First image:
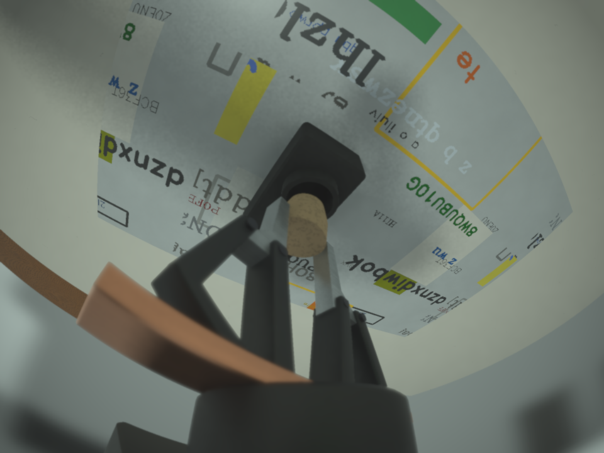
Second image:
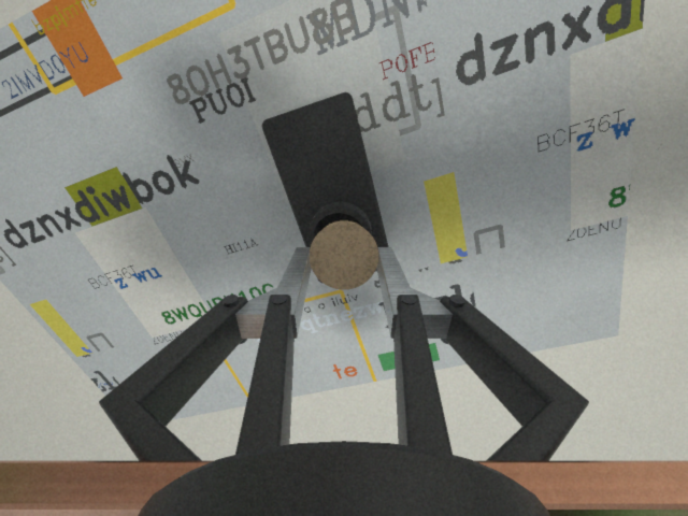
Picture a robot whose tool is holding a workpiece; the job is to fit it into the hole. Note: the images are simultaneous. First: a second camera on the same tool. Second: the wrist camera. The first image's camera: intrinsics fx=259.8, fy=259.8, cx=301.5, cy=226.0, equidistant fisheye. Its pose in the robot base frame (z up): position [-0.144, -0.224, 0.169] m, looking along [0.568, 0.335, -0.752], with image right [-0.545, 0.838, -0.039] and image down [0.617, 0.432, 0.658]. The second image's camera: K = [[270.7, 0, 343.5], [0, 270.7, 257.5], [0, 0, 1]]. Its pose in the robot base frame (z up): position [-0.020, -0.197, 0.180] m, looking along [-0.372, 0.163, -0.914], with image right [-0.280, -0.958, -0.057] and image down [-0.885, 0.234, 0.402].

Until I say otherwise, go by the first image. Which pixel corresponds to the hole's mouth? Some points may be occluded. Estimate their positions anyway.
[309, 202]
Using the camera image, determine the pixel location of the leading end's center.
[305, 208]
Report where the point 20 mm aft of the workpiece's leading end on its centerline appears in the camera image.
[299, 232]
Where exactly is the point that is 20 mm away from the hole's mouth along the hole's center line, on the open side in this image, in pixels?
[309, 223]
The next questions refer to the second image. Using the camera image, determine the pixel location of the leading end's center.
[343, 245]
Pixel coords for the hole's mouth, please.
[339, 238]
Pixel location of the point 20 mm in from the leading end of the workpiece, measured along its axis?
[343, 254]
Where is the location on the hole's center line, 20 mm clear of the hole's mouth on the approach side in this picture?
[336, 252]
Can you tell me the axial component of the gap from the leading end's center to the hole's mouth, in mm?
9.5 mm
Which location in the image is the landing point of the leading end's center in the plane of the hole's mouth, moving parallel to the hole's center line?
[344, 238]
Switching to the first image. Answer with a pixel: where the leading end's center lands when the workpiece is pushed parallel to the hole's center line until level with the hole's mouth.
[306, 198]
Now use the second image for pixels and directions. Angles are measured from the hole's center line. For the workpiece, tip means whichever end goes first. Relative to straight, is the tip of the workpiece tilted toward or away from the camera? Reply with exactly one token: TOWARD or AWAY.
AWAY
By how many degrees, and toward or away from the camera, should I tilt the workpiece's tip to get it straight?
9 degrees, toward the camera.
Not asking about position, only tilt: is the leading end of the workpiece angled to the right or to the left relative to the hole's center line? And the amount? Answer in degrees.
left, 2 deg
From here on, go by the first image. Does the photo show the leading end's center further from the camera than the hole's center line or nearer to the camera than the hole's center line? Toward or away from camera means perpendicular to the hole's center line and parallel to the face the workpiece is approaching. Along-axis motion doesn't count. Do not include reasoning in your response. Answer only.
nearer
